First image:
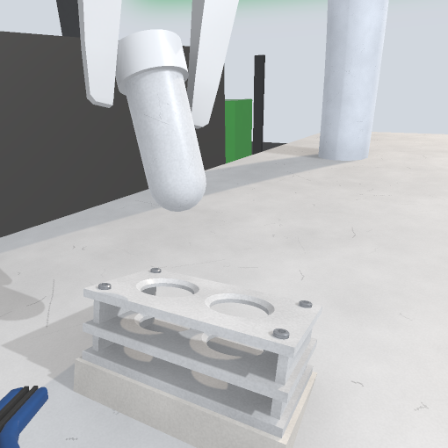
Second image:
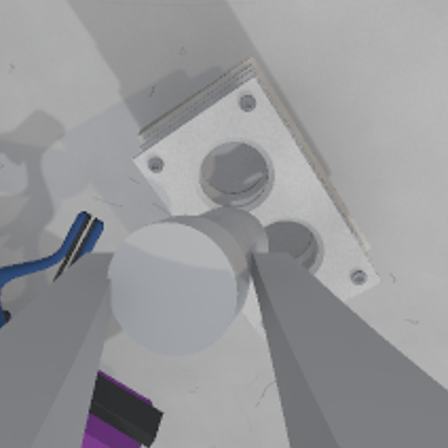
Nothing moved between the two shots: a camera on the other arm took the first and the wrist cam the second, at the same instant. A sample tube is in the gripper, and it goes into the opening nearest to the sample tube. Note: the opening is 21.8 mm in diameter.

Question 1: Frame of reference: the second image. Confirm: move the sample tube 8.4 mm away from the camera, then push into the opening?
Not yet. That move goes the wrong way. Tilt the sample tube's back end 12 degrees right and 14 degrees away from the camera, pivoting on its tip. Move the sample tube 8.4 mm towards the camera. Then slide it straight in.
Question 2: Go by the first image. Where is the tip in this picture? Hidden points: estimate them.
x=183, y=210
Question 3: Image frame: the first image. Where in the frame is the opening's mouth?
x=167, y=286
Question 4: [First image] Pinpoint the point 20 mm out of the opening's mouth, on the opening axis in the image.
x=171, y=238
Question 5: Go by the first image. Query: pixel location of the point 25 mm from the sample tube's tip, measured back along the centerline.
x=168, y=142
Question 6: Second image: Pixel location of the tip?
x=235, y=241
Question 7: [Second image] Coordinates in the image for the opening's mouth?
x=233, y=177
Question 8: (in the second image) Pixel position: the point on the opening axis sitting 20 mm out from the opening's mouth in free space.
x=233, y=197
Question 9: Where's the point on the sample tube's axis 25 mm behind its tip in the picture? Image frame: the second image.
x=213, y=257
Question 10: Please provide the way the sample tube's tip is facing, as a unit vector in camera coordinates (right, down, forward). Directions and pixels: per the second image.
[0.35, -0.19, 0.92]
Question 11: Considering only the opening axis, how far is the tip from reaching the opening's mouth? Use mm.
31.9 mm
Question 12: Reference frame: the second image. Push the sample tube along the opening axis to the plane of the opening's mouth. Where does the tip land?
x=234, y=202
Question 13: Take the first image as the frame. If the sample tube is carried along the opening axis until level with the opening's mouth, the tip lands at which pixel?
x=177, y=293
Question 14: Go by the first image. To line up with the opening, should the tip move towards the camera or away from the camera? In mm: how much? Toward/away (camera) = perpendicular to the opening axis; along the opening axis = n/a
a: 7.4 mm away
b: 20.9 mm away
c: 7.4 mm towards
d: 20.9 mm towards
a
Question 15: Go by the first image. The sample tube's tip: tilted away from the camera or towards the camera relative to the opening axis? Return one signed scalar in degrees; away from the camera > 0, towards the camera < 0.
-7
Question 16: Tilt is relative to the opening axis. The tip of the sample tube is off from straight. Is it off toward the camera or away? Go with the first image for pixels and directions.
toward
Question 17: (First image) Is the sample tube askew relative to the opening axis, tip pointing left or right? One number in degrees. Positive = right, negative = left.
17
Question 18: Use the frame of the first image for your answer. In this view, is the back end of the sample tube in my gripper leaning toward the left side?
Yes
